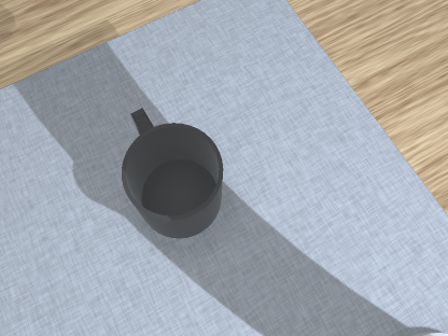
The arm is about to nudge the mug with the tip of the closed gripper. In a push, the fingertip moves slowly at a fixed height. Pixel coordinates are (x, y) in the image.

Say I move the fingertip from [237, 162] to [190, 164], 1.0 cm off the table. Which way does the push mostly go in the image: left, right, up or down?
left

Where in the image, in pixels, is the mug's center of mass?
[174, 181]

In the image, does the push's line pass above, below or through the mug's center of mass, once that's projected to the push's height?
Above it

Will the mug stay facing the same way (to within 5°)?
No.
